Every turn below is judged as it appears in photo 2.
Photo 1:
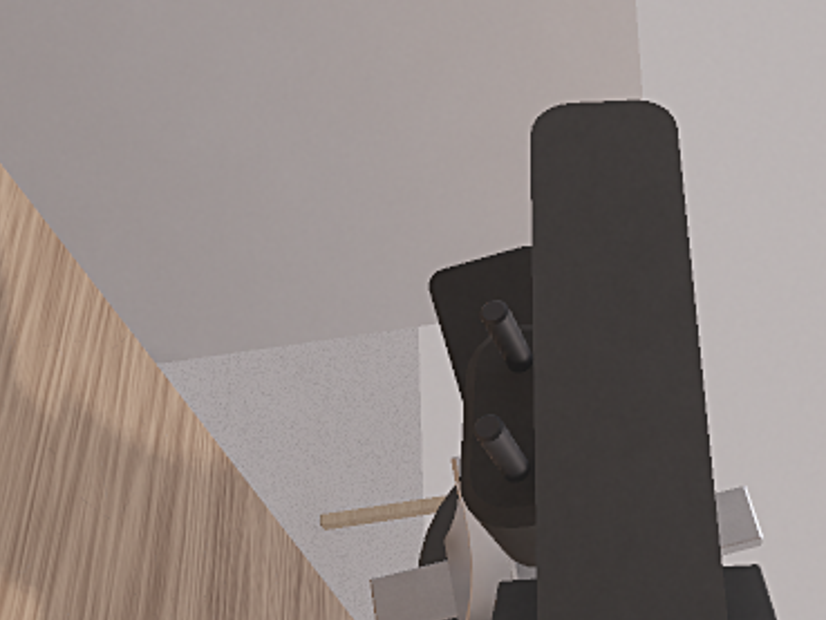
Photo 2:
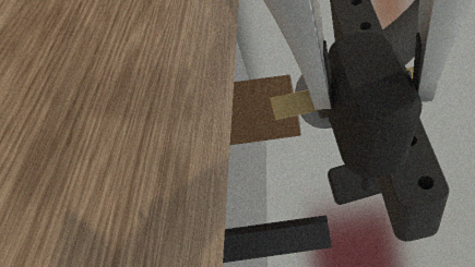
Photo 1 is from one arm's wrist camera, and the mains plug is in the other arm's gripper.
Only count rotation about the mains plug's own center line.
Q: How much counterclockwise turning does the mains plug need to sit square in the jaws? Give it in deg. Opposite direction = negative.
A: -14
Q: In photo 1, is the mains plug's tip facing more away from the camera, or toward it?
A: toward
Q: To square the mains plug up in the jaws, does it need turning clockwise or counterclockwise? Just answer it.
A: clockwise
